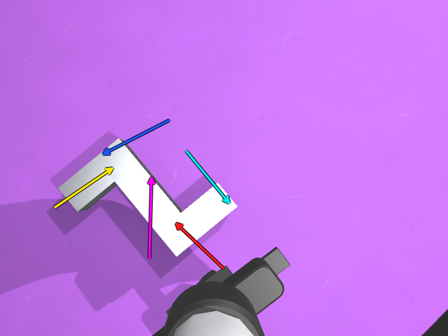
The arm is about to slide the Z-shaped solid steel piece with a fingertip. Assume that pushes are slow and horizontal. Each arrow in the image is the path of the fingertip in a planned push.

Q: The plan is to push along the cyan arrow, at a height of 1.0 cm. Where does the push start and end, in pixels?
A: From [186, 151] to [228, 202]

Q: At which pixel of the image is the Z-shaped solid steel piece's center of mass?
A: [149, 196]

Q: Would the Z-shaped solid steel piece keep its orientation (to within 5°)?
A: No.
